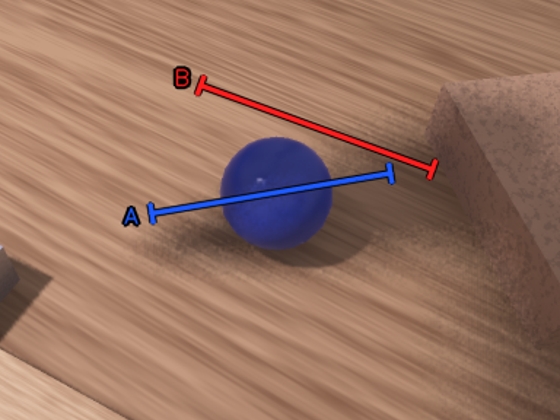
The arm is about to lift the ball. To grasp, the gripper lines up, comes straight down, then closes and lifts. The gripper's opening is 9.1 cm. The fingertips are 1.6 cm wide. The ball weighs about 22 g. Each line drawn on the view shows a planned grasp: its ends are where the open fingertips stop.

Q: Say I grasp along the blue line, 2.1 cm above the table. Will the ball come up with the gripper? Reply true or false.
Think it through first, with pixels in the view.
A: Open fingertips: (151, 213) and (390, 173)
Way in: clear.
The fingers overlap it by 2.0 cm from their tips.
Width at the pads: 4.1 cm
Once gripped, the pads press on it head-on.
Weight: about 22 g
Center of mass: (276, 193), 0.1 cm horizontally from the middle of where it's gripped
The pads can hold that.
Answer: true
